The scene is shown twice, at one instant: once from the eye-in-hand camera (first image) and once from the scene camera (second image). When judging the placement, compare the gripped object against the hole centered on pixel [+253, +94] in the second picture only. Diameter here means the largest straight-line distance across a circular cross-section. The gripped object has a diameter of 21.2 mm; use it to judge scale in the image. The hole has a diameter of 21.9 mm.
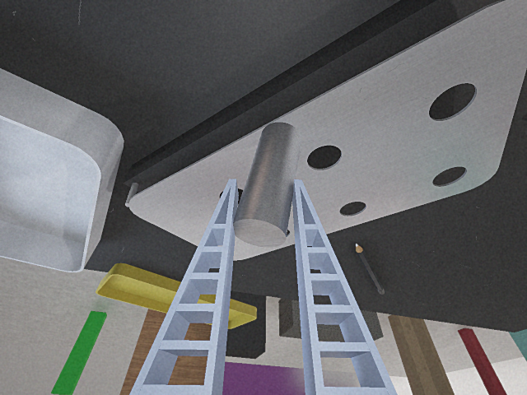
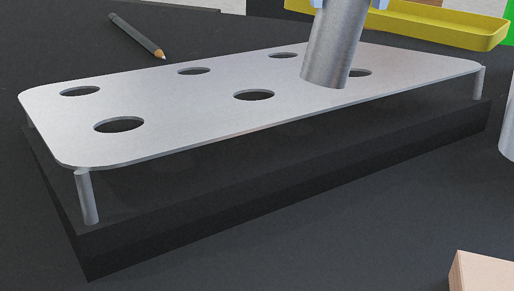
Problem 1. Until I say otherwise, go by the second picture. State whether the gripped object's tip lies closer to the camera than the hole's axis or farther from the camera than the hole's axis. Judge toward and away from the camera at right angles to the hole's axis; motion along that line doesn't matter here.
Closer

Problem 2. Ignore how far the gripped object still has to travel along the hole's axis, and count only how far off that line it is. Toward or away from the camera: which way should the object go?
Away from the camera

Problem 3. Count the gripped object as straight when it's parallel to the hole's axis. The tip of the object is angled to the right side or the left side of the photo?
It is angled to the left side.

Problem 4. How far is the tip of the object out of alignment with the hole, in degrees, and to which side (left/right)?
15 degrees, left
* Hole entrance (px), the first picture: (324, 158)
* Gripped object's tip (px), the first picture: (281, 139)
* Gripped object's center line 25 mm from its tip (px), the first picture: (272, 175)
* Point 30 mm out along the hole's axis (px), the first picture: (335, 196)
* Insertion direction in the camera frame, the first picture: [-0.06, -0.80, 0.60]
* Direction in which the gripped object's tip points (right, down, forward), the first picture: [0.20, -0.79, 0.58]
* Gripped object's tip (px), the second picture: (322, 81)
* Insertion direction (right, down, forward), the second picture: [0.04, 0.92, 0.38]
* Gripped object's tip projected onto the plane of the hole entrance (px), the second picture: (321, 107)
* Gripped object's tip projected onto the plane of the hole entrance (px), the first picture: (278, 124)
